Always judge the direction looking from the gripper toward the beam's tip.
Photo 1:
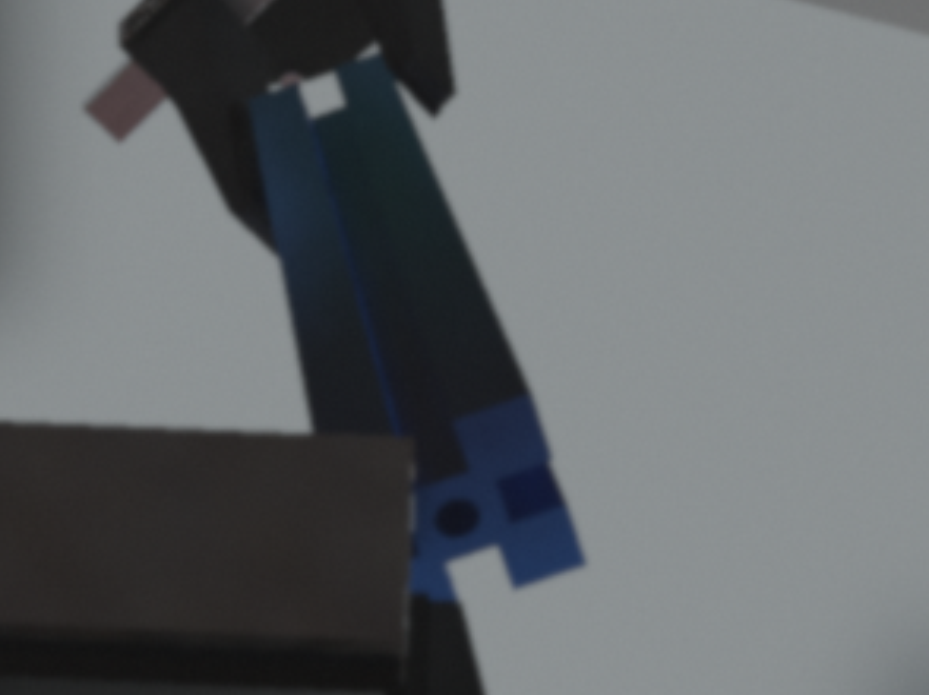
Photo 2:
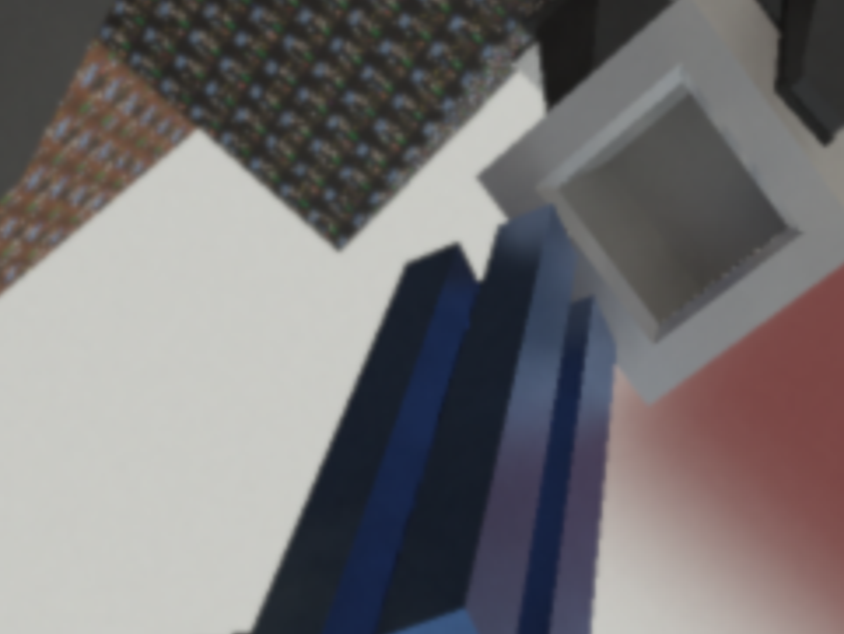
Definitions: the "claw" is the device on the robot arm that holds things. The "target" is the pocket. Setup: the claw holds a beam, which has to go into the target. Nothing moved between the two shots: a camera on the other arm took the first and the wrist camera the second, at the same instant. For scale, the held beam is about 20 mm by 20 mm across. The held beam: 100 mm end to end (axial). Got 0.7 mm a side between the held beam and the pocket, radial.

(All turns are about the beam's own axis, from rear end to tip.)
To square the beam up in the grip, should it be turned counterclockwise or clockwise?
clockwise

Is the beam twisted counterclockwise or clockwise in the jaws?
counterclockwise

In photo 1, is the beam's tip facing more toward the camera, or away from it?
toward
